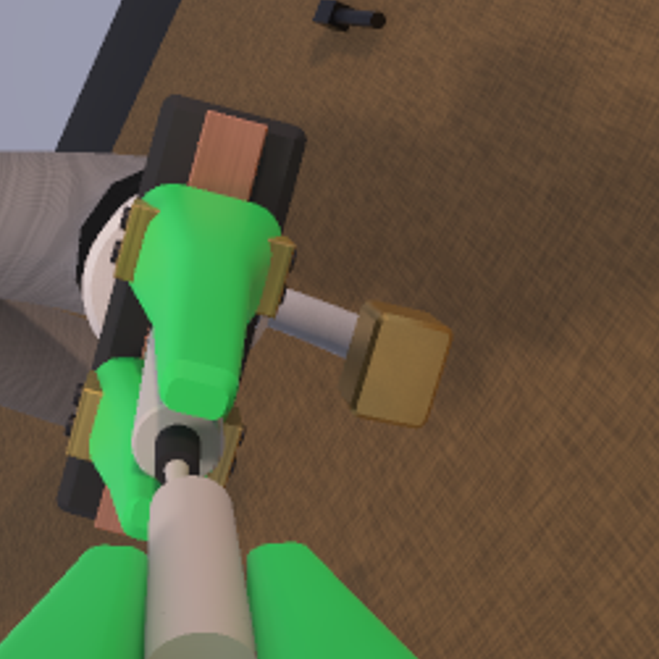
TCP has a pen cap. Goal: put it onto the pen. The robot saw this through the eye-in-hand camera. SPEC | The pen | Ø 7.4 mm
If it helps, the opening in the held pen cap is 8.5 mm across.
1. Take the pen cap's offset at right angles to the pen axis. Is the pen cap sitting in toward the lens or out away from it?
out
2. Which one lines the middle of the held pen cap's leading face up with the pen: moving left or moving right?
Left
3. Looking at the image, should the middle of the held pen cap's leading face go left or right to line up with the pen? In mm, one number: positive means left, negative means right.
2
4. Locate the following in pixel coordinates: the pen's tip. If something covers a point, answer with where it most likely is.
(176, 489)
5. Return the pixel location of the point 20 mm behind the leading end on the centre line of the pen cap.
(195, 580)
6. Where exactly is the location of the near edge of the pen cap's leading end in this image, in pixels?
(191, 474)
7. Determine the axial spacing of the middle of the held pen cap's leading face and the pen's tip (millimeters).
3 mm
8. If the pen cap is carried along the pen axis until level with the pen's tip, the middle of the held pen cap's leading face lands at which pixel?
(191, 502)
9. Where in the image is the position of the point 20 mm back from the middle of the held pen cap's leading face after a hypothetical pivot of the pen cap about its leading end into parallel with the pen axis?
(191, 583)
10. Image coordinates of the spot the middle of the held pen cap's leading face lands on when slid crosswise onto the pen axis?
(175, 499)
